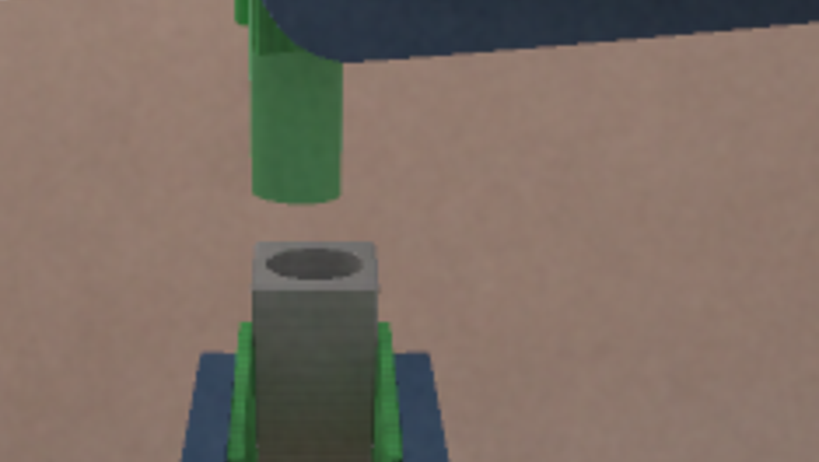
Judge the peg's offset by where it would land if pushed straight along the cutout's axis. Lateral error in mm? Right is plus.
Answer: -1.8 mm
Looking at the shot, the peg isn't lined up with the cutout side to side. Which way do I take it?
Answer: Right
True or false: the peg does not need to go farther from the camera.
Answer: False
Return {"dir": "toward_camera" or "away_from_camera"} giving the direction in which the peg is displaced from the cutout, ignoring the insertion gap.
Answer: {"dir": "toward_camera"}
